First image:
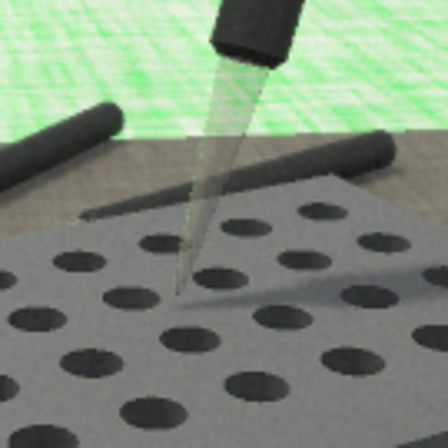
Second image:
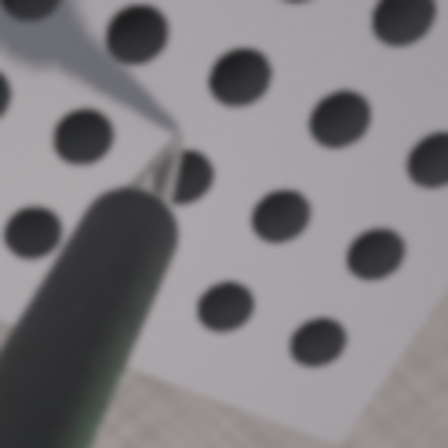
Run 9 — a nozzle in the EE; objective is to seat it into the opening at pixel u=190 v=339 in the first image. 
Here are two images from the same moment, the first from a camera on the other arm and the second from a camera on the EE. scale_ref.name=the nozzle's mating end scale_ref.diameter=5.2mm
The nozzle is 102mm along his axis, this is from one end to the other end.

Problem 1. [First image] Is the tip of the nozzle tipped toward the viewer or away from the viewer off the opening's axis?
toward

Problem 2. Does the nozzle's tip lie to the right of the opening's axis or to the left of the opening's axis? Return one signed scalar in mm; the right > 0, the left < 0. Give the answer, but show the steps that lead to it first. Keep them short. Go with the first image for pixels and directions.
Tip at [176, 294], opening at [190, 339]
Gap along the axis ≈ 1.3 mm
Pushed straight in, it lands at [175, 306]
Its miss has a component of 16.4 px to the left
Scale that way ≈ 10.06 px/mm
Offset = 16.4 / 10.06 = 1.6 mm
=> -1.6

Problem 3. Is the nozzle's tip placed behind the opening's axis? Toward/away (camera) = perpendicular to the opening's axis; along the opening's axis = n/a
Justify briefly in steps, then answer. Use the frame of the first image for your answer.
The first image: tip at [176, 294], opening at [190, 339]
The second image: tip at [179, 137], opening at [240, 77]
Let g be the gap along the axis, d the offset away from the first image's camera, and s the offset to the right in the first image
s ≈ -1.6 mm
In the first image it looks 4.5 mm out along the axis: 0.9 g + 0.43 d = 4.5
In the second image it looks -7.8 mm across the axis (right is positive): -0.98 d + 0.18 s = -7.8
Solving: g = 1.3 mm, d = 7.7 mm
=> yes

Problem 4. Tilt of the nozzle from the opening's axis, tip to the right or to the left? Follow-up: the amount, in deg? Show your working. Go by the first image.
Tip at [176, 294]
20 mm back along its center line: [233, 100]
If it were straight, that would be at [187, 101]
The difference has a component of 46.9 px to the right
At about 10.38 px/mm, that's 46.9 / 10.38 = 4.5 mm
Its tail end leans asin(4.5 / 20) = 13° that way, so its tip points to the left
=> left, 13 degrees
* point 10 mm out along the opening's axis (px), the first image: [196, 244]
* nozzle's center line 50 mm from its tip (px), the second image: [55, 373]
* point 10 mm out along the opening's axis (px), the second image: [270, 113]
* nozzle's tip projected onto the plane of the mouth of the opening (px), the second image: [175, 132]

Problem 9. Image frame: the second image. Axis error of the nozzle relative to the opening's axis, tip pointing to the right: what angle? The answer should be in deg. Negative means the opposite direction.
22
